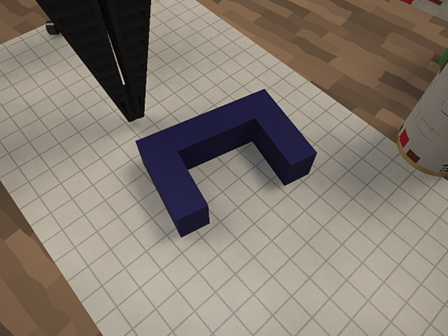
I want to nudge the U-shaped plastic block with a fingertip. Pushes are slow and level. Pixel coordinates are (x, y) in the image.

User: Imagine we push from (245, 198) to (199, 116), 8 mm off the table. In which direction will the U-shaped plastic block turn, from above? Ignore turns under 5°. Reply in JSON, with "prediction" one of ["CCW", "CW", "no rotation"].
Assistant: {"prediction": "no rotation"}
